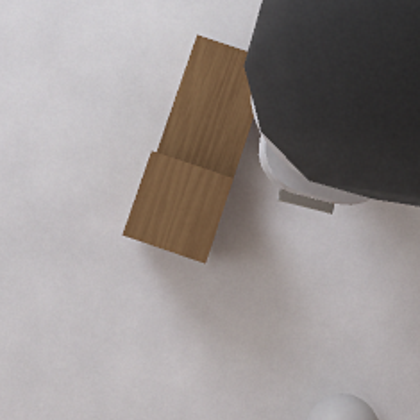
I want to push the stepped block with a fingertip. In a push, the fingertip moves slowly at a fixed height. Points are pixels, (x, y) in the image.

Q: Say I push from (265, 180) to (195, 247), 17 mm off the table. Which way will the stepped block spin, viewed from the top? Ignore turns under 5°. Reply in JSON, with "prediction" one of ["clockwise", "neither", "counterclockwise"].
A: {"prediction": "clockwise"}
